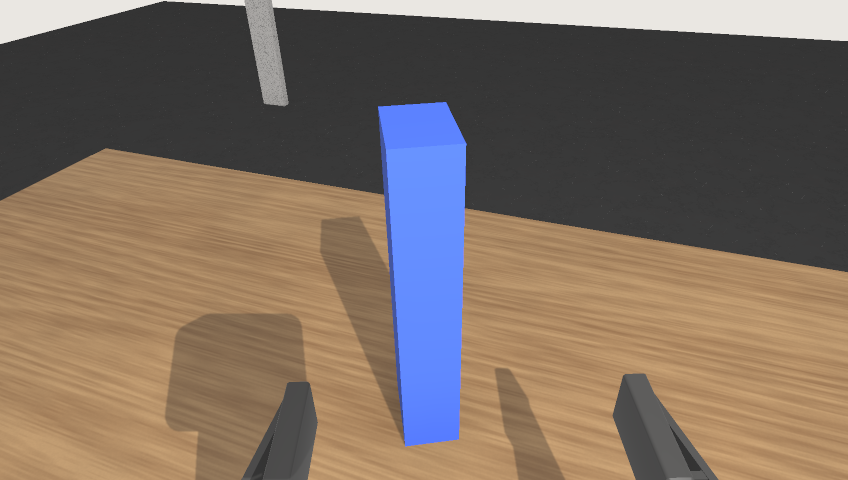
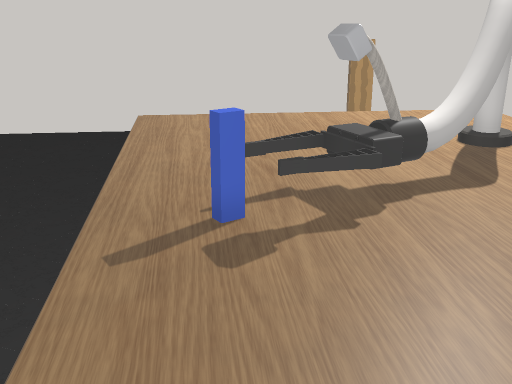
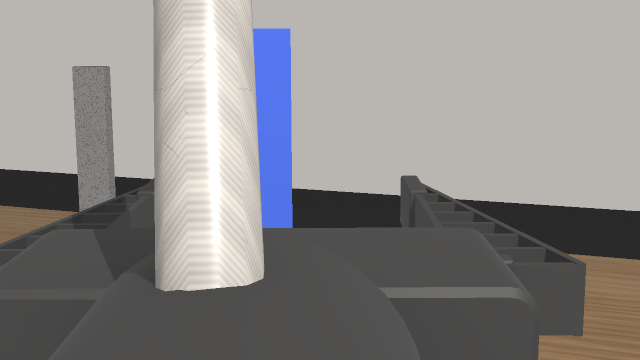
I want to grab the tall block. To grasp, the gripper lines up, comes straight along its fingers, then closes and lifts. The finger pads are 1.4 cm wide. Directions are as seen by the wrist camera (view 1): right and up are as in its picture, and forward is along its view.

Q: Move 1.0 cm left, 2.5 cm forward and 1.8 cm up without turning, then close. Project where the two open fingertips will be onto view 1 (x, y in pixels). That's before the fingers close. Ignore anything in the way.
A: (297, 322) and (556, 316)

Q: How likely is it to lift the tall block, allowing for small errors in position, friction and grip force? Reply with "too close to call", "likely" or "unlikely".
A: too close to call

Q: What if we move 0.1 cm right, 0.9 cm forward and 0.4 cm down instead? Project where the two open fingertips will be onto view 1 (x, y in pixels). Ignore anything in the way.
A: (325, 407) and (611, 400)

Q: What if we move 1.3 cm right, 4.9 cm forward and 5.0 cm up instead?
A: (377, 222) and (604, 217)
